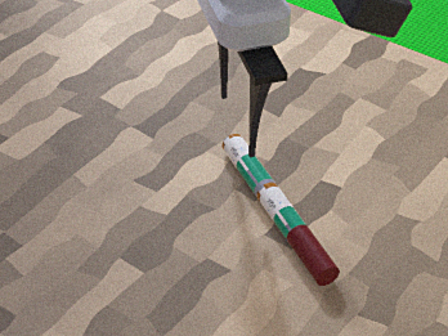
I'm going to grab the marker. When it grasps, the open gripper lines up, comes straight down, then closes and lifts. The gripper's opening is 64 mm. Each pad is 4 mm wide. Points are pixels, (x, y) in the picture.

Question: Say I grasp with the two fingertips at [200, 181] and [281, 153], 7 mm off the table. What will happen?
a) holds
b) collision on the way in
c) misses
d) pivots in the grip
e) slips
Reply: a
